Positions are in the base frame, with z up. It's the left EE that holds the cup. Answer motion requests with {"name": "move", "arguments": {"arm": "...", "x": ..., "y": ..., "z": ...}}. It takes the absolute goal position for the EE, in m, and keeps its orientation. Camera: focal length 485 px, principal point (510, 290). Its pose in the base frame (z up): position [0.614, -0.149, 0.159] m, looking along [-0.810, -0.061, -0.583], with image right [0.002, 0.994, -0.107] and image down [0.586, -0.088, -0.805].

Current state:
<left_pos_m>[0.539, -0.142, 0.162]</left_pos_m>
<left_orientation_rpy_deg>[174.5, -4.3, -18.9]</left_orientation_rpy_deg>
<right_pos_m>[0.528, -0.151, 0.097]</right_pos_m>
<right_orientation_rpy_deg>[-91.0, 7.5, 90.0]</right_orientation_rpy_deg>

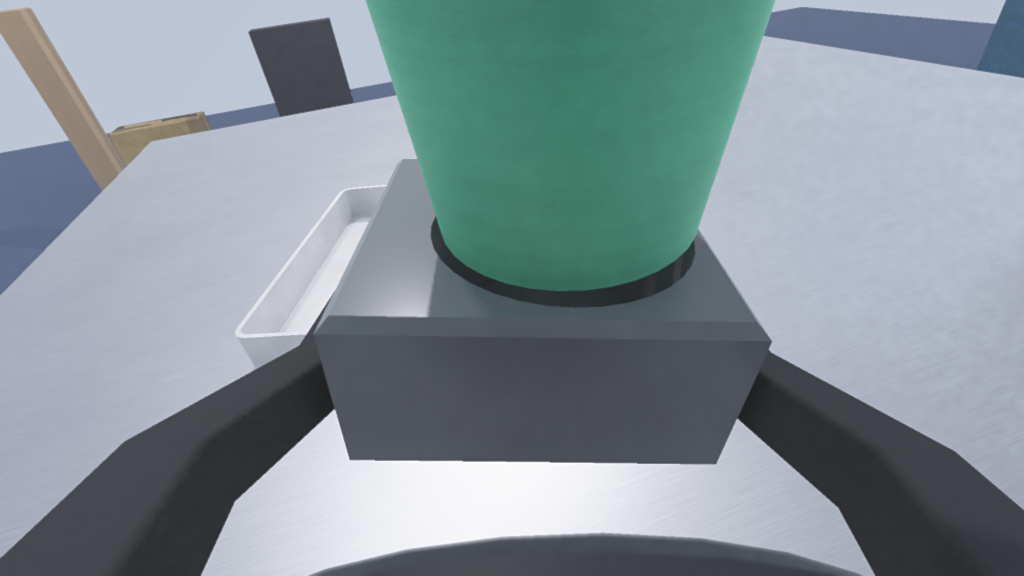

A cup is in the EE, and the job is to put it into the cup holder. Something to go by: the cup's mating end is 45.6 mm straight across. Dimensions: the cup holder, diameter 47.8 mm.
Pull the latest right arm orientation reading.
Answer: [-91.0, 7.5, 90.0]
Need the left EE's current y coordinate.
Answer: -0.142
